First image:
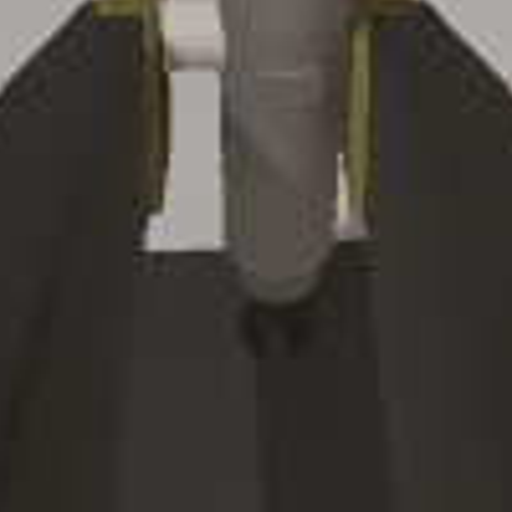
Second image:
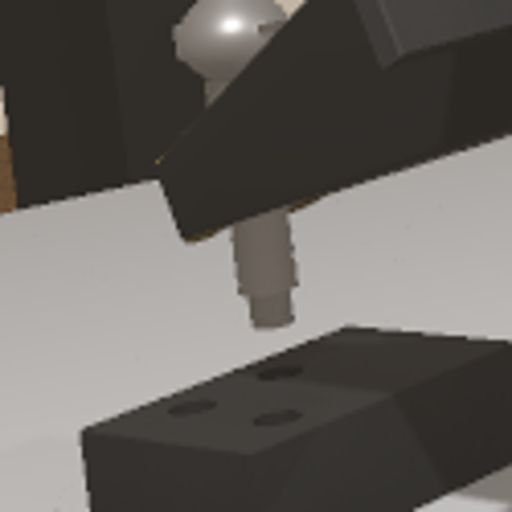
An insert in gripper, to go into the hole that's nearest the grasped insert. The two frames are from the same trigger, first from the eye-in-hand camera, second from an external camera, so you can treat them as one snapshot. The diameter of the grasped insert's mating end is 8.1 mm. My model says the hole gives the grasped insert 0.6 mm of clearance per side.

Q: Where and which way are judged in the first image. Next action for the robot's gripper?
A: It's lined up and straight, so push it straight in.
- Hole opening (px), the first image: (277, 325)
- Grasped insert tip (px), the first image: (278, 274)
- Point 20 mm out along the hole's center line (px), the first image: (279, 210)
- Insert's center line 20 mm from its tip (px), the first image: (280, 148)
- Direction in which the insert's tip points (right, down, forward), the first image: [0.00, 0.73, 0.69]
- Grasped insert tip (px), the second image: (273, 324)
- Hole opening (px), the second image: (279, 373)
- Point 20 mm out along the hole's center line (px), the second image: (265, 269)
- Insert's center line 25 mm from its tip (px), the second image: (255, 194)
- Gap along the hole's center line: 9.4 mm
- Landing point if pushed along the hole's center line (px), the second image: (279, 373)
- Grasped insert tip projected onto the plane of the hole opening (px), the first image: (277, 325)
